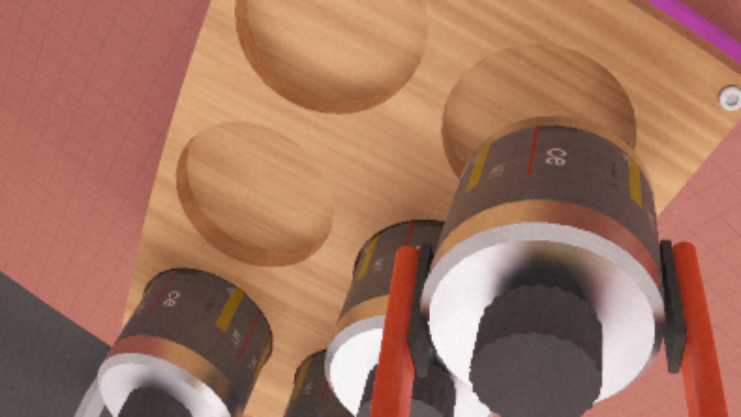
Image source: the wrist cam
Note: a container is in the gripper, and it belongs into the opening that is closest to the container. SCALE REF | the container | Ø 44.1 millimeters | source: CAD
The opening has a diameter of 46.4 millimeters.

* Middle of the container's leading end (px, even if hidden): (556, 200)
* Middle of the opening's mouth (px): (538, 136)
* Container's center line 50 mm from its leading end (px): (538, 354)
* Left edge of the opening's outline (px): (441, 131)
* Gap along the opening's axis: 14 mm
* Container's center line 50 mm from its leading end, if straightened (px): (550, 360)
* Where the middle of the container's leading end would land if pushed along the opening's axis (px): (557, 169)
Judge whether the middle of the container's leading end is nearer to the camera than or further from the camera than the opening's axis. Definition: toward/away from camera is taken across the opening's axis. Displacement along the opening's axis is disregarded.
Further
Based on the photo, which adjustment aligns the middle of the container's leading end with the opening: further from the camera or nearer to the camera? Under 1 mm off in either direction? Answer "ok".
Nearer
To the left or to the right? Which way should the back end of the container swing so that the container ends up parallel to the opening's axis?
Right
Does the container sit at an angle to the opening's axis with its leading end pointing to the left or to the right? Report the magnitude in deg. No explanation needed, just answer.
Right, 3°
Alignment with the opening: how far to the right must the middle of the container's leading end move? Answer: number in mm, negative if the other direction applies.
-5
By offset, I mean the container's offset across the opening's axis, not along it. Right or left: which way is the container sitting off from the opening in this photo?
right
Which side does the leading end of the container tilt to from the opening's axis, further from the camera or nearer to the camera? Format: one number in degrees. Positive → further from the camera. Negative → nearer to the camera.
+1
